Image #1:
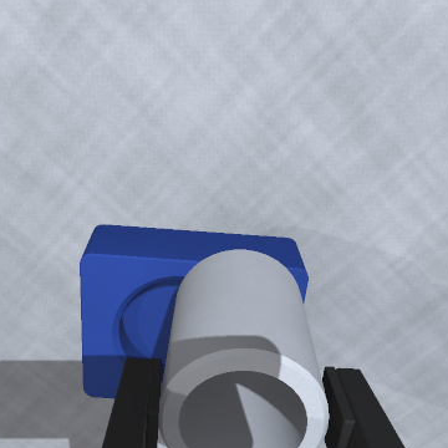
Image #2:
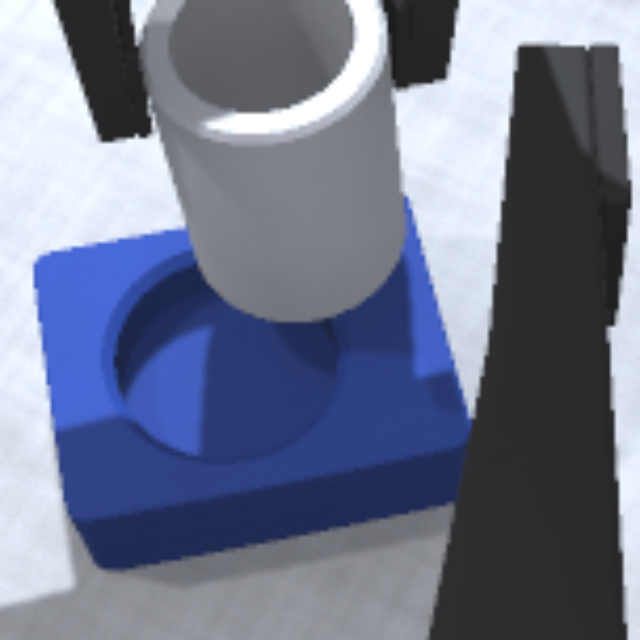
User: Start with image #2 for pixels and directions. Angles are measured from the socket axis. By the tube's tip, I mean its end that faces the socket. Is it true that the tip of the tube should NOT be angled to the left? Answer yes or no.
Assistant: no
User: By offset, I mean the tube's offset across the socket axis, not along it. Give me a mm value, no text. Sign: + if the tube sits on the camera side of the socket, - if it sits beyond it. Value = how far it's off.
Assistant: -17.2
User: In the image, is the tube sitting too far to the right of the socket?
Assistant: Yes
